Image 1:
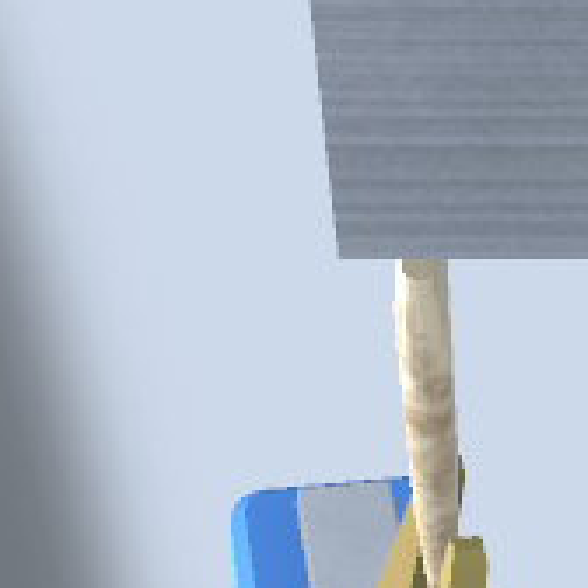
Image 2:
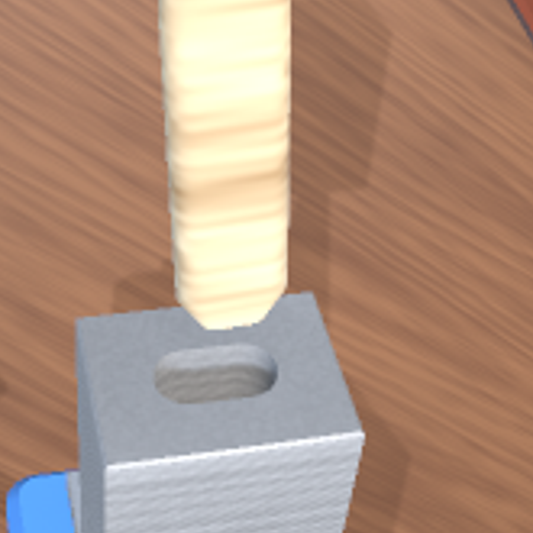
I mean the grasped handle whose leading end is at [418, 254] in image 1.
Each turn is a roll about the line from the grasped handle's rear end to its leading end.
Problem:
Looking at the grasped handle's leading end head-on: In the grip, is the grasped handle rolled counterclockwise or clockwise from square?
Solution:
Clockwise
